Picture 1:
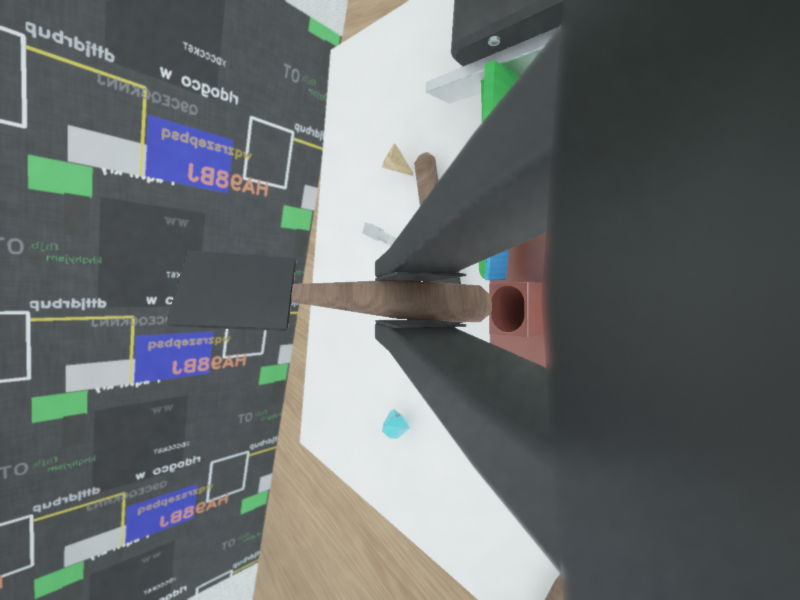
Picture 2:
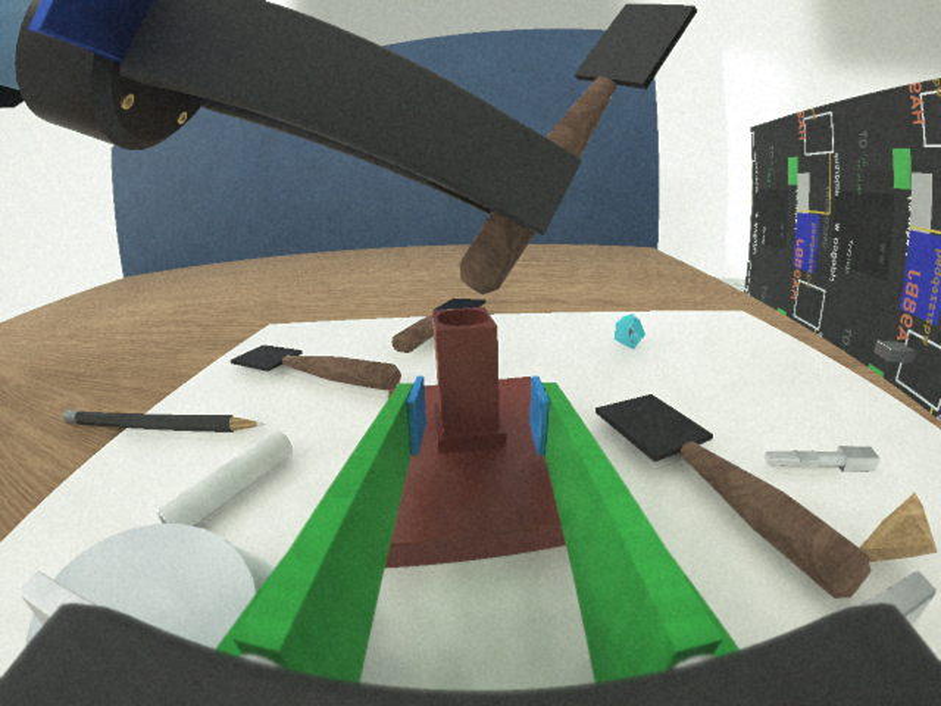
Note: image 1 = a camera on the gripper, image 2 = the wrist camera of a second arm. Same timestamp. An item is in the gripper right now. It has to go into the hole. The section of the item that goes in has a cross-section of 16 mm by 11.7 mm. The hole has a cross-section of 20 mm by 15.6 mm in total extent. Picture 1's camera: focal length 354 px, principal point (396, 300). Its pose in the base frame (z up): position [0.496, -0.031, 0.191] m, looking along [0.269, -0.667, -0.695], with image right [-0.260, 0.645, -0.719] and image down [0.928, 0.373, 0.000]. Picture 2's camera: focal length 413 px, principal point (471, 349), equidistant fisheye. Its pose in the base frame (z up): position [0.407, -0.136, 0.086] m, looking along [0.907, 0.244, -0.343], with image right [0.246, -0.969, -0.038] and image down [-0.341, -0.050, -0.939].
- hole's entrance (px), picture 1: (507, 308)
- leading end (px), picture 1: (487, 304)
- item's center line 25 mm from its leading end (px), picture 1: (430, 301)
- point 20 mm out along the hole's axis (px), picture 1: (481, 309)
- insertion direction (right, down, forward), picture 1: [0.72, 0.00, 0.69]
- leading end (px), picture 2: (472, 286)
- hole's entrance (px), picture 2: (462, 317)
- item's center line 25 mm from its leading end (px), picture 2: (516, 217)
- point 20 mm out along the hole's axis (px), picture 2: (459, 254)
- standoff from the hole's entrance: 10.1 mm
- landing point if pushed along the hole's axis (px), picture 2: (473, 318)
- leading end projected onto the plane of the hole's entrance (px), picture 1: (500, 304)
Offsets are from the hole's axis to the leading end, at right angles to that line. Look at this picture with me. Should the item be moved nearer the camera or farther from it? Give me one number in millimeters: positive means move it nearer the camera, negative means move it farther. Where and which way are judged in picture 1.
+3.2 mm
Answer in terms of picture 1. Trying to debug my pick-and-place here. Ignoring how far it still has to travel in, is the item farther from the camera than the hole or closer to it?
Farther
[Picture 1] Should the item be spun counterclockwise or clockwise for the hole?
Clockwise
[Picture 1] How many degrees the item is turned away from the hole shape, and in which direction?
26° counterclockwise
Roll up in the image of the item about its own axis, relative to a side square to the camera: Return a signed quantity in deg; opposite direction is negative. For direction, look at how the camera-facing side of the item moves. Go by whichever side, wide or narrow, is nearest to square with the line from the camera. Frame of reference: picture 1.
28
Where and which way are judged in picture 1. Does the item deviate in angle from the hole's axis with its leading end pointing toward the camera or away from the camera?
toward
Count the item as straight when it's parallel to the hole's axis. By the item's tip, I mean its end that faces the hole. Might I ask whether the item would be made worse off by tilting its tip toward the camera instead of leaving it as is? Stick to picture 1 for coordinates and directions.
Yes
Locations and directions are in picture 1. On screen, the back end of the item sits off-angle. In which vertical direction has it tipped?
Up
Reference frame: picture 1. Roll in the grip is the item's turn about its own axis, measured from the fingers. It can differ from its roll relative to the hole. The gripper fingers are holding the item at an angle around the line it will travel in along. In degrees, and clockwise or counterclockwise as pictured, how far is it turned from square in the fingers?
27 degrees, counterclockwise
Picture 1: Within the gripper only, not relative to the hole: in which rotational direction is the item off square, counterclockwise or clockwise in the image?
Counterclockwise
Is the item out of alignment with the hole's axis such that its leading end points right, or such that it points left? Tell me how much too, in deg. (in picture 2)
left, 34 degrees
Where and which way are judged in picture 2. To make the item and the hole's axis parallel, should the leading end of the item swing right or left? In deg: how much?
right, 34 degrees
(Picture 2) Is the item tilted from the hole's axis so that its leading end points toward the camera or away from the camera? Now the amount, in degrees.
toward, 1 degree
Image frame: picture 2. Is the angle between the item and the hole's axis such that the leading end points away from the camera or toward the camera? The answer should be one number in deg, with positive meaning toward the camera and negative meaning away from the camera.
1
